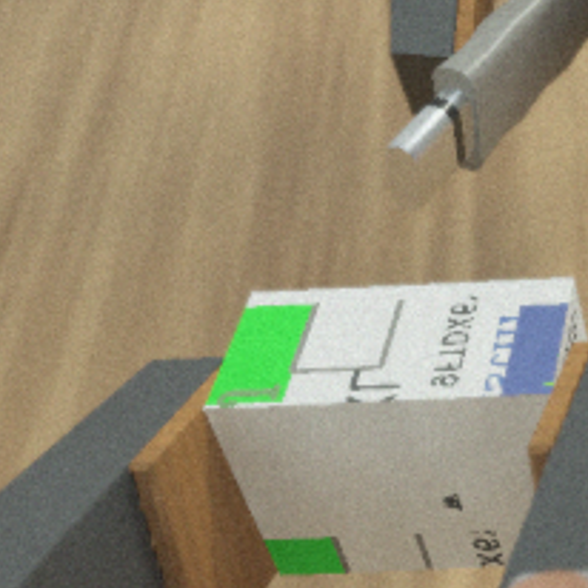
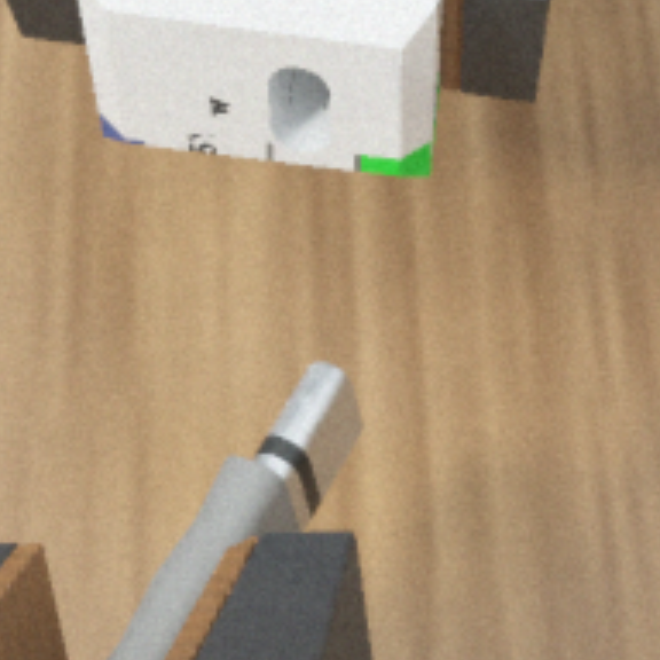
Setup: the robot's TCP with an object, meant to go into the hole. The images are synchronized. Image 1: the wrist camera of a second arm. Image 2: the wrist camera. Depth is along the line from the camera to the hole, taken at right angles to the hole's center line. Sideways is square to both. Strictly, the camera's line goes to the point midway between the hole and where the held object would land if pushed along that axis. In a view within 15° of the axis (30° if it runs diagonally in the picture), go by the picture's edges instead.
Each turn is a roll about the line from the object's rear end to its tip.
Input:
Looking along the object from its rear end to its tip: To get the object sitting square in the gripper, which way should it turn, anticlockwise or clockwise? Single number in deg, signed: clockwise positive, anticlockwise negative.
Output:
-3
